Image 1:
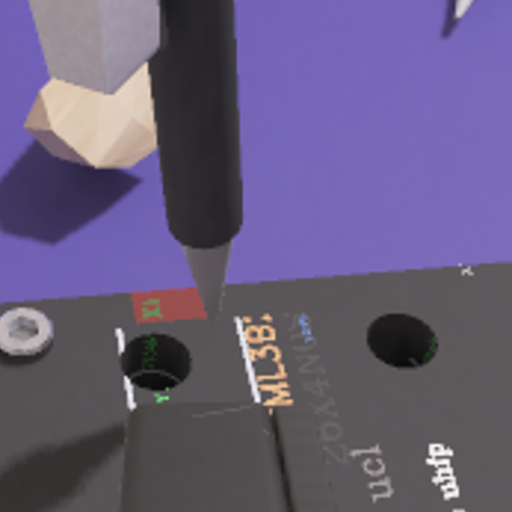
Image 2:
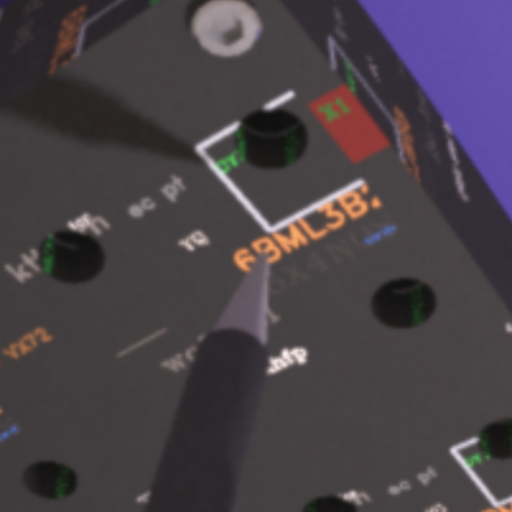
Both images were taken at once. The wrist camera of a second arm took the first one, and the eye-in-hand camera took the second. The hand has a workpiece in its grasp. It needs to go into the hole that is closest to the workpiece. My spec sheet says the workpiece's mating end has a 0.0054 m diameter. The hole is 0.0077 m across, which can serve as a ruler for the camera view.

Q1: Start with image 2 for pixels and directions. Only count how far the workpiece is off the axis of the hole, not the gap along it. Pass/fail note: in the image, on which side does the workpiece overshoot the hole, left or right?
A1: Left

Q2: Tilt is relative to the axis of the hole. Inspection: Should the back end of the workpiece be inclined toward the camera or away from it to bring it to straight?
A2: The back end should be inclined 4° away from the camera.

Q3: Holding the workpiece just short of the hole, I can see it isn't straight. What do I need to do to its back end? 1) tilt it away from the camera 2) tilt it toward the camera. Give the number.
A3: 1

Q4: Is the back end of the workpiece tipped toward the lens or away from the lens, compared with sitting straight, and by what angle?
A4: Toward the lens, 4°

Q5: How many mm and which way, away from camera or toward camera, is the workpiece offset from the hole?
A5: 6 mm away from the camera.

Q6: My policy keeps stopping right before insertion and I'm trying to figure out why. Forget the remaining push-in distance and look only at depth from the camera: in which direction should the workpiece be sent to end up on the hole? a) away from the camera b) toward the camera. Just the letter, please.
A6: b

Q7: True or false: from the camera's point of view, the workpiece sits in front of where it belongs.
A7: False

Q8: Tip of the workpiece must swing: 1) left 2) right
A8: 1

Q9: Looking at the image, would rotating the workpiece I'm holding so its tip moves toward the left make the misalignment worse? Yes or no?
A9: No
